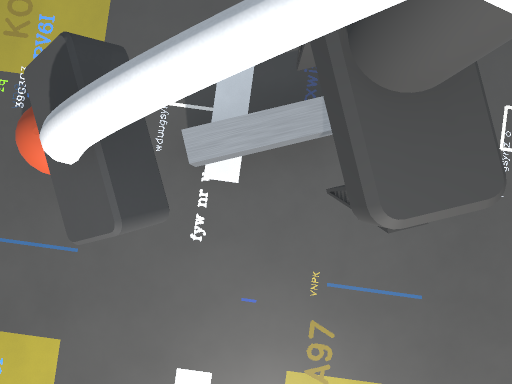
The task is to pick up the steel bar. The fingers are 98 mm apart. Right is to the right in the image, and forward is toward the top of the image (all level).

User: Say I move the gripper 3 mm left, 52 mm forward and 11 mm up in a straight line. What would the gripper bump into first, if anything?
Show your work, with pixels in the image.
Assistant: Path of the gripper's tip: (321, 127) to (319, 57)
Height above the table: 35 mm to 46 mm
Nothing is in the way.
Answer: Nothing
